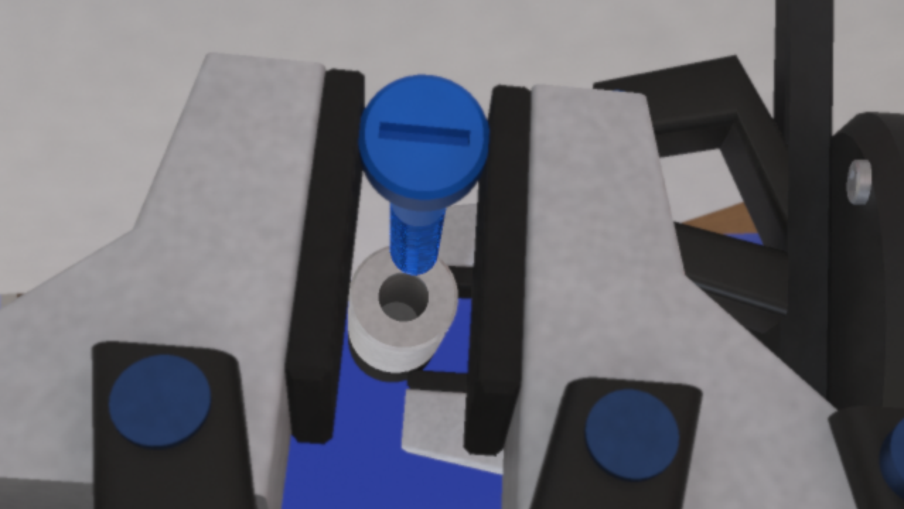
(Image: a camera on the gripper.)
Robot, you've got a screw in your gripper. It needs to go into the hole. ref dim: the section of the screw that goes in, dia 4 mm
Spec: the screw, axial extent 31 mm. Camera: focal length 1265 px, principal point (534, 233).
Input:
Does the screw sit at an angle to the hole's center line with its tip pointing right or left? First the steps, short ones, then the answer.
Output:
Tip at (414, 252)
30 mm back along its center line: (424, 140)
If it were straight, that would be at (441, 151)
The difference has a component of 17.5 px left
At about 17.16 px/mm, that's 17.5 / 17.16 = 1.0 mm
Its back end leans asin(1.0 / 30) = 2° that way, so its tip points right
Final answer: right
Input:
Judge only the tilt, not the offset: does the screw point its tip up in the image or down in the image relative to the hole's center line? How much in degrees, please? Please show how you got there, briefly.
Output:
Tip at (414, 252)
30 mm back along its center line: (424, 140)
If it were straight, that would be at (441, 151)
The difference has a component of 9.8 px up in the image
At about 16.48 px/mm, that's 9.8 / 16.48 = 0.6 mm
Its back end leans asin(0.6 / 30) = 1° that way, so its tip points down in the image
Final answer: 1° down
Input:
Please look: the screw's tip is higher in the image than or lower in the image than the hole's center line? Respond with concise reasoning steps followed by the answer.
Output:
Tip at (414, 252), hole at (403, 296)
Gap along the axis ≈ 28.6 mm
Pushed straight in, it lands at (399, 306)
Its miss has a component of 9.9 px down in the image
Scale that way ≈ 9.57 px/mm
Offset = 9.9 / 9.57 = 1.0 mm
Final answer: lower
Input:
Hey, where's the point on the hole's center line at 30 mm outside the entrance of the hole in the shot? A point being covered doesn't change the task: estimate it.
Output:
(420, 236)
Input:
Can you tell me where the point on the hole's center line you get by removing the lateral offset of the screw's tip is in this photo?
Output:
(419, 239)
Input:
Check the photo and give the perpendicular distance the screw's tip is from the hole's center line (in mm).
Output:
1.1
